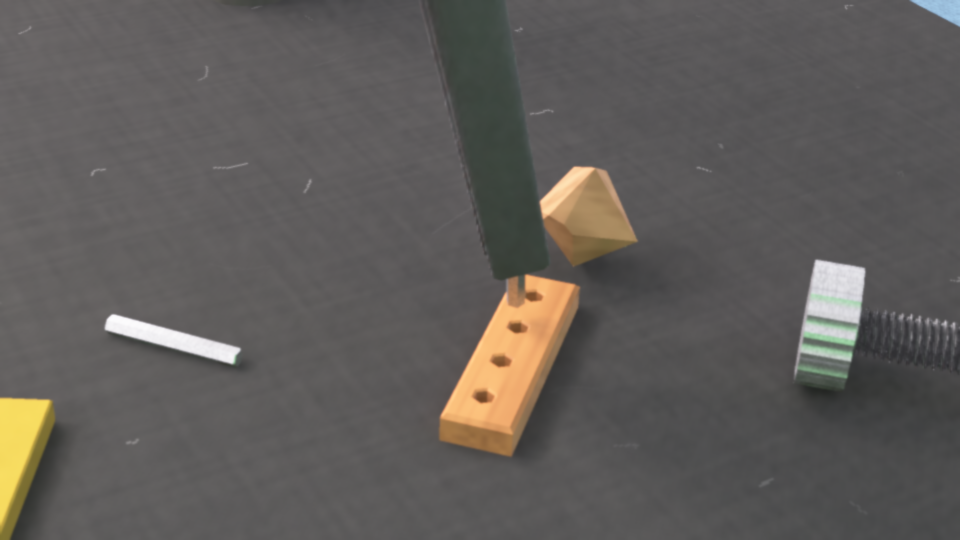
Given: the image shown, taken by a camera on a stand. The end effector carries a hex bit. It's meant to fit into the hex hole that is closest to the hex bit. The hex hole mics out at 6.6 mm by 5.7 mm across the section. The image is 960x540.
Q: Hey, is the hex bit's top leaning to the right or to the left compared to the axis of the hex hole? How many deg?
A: 2 degrees left

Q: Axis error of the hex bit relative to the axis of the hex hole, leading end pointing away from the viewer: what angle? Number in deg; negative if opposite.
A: 15

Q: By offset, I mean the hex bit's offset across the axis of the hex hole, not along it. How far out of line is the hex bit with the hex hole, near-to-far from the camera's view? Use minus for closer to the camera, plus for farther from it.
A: +4 mm

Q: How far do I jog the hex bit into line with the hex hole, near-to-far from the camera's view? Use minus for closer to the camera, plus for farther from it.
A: -4 mm

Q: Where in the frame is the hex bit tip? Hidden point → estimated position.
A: [515, 301]

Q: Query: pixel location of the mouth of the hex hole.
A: [518, 326]

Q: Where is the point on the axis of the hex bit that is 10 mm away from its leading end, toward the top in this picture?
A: [515, 280]

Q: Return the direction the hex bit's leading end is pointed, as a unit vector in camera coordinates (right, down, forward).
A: [0.01, 0.66, 0.75]

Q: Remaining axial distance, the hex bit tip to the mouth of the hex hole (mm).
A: 7 mm

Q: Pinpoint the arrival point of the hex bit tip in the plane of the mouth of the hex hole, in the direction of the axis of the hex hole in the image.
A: [514, 319]
